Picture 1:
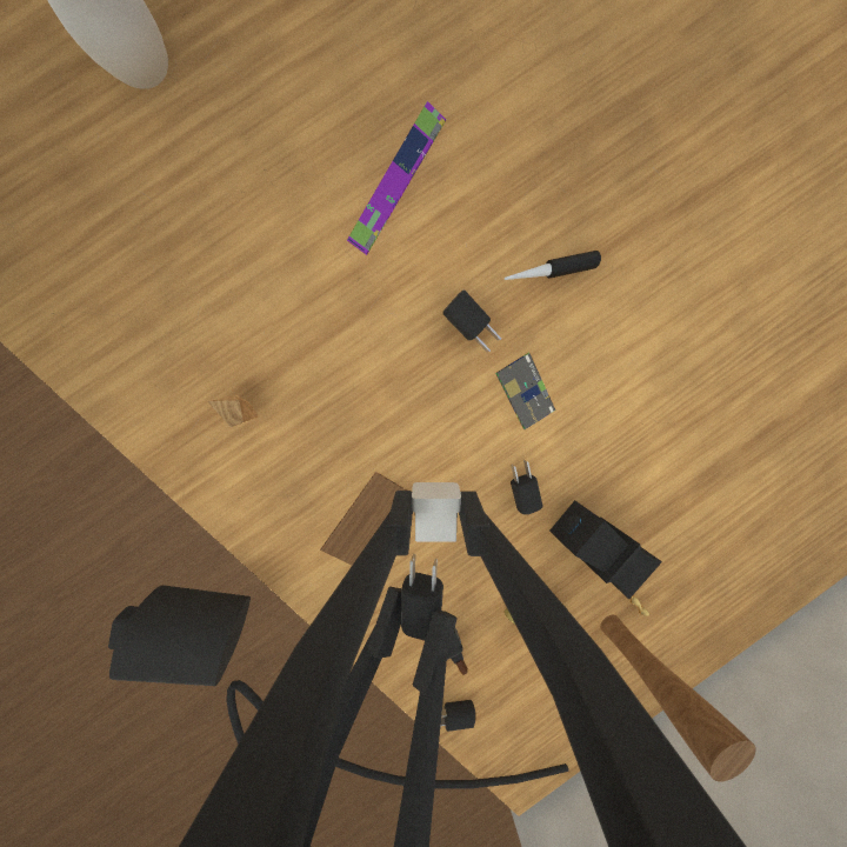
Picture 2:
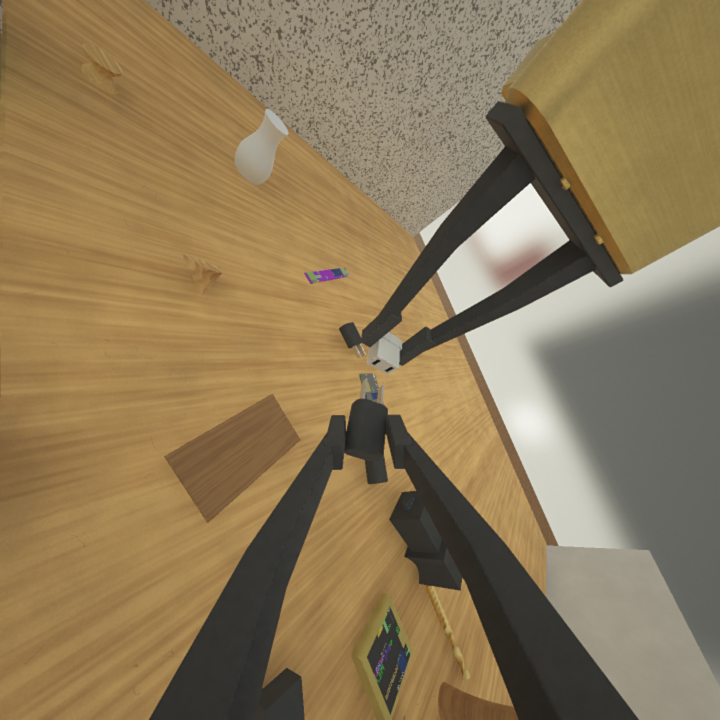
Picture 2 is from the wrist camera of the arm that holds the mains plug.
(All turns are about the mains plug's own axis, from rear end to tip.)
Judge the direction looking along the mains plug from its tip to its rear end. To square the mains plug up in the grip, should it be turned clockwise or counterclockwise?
clockwise
